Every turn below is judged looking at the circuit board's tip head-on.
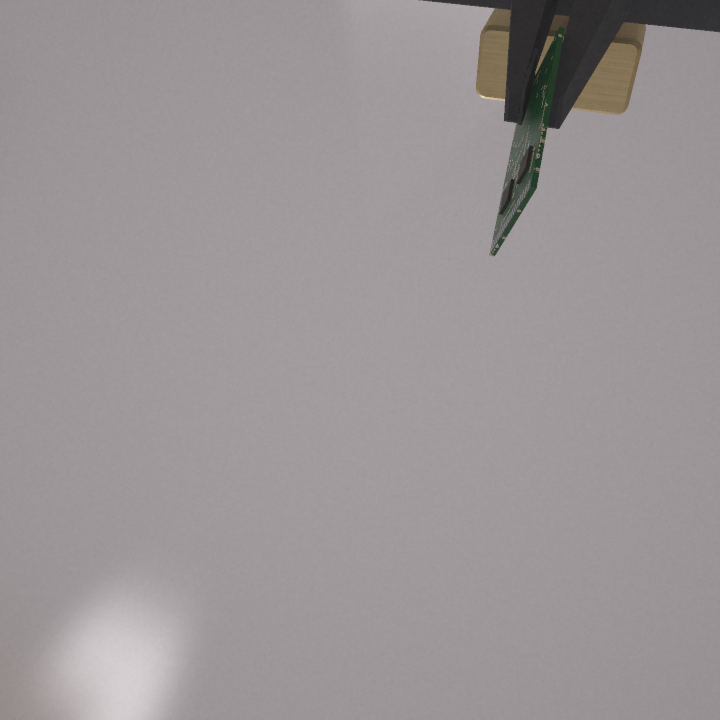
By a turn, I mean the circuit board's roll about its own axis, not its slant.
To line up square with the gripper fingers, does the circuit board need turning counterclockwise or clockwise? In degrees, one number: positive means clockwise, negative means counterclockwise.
-16
